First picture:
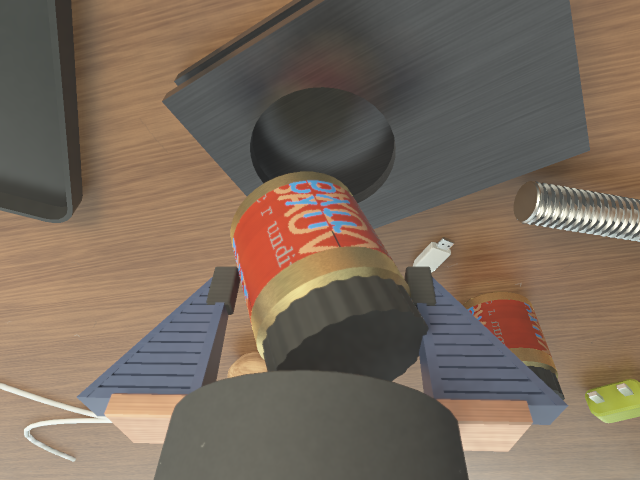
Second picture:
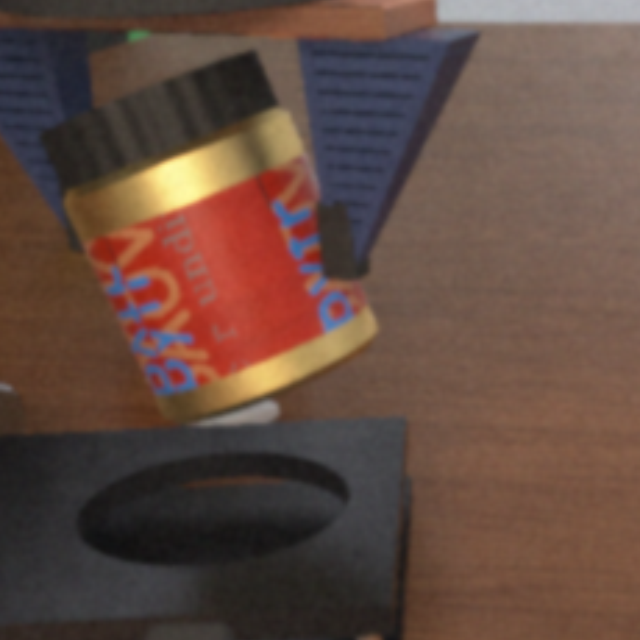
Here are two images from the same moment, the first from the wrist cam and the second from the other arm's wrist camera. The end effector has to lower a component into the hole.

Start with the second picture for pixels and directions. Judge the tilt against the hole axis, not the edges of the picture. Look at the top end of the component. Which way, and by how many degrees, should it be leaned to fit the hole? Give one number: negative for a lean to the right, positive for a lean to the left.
-16.9°
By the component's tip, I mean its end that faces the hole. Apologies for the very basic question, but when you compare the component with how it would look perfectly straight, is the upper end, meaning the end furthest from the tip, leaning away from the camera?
Yes
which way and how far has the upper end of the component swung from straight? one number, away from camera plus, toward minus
+10.9°
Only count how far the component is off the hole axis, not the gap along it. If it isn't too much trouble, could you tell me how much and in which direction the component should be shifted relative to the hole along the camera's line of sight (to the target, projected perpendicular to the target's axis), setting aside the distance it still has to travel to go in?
3.5 mm toward the camera
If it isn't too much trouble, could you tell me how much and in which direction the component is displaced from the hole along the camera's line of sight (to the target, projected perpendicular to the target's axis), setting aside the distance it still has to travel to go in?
3.5 mm away from the camera
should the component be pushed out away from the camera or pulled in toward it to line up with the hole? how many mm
pulled in toward the camera, 3.5 mm
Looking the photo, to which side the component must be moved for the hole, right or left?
Left
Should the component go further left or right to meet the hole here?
left
